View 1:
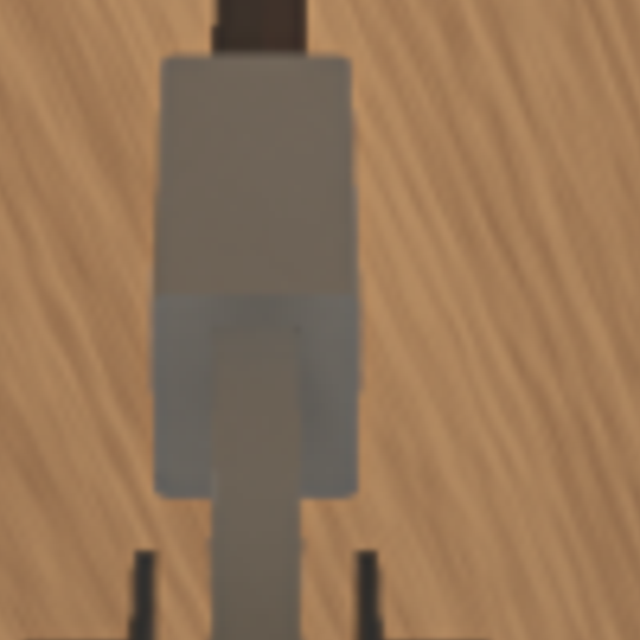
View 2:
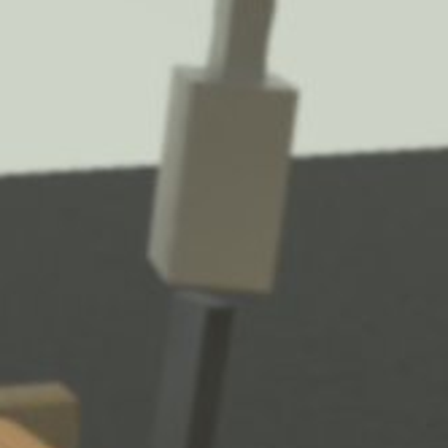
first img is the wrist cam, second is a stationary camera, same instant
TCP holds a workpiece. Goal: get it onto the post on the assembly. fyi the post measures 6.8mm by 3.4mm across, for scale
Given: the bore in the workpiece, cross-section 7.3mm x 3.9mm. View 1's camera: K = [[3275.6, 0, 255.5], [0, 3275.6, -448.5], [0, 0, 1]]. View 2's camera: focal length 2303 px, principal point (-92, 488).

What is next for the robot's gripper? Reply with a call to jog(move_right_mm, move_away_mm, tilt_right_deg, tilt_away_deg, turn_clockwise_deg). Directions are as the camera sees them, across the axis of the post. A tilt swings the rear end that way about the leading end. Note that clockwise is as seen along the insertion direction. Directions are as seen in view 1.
jog(0.0, 0.1, -1, 0, -22)
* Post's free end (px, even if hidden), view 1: (257, 123)
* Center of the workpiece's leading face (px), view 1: (256, 150)
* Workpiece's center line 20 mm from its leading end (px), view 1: (256, 390)
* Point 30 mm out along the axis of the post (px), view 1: (245, 495)
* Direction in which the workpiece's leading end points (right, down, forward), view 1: [0.00, -0.48, 0.88]
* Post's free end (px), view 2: (204, 299)
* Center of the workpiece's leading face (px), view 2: (208, 275)
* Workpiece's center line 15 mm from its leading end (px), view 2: (227, 132)
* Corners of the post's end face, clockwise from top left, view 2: (174, 291), (201, 292), (235, 307), (207, 306)
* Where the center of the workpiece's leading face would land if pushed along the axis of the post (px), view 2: (204, 299)
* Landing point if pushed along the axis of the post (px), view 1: (256, 122)
